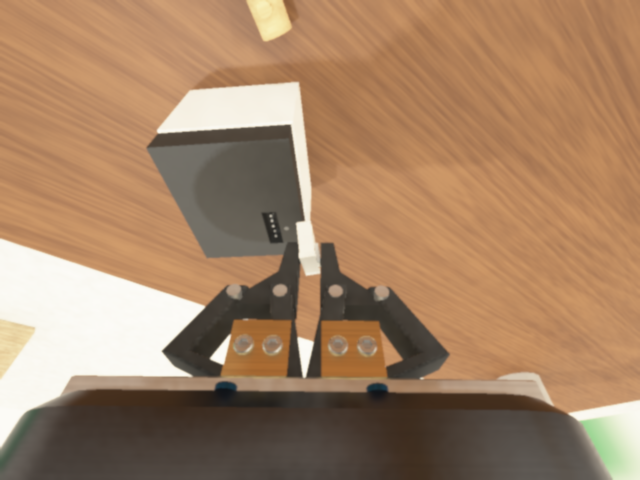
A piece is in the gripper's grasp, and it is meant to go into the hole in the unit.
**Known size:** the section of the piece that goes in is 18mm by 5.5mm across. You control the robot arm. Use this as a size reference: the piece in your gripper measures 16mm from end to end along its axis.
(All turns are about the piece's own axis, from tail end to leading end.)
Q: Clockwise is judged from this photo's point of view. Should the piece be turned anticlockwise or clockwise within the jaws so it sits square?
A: Clockwise

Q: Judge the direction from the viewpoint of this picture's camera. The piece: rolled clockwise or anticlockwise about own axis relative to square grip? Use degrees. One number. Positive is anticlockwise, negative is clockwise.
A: 5

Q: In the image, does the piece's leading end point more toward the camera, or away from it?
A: Away

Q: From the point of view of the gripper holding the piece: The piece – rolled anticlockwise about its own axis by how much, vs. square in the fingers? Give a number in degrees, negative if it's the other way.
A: 5
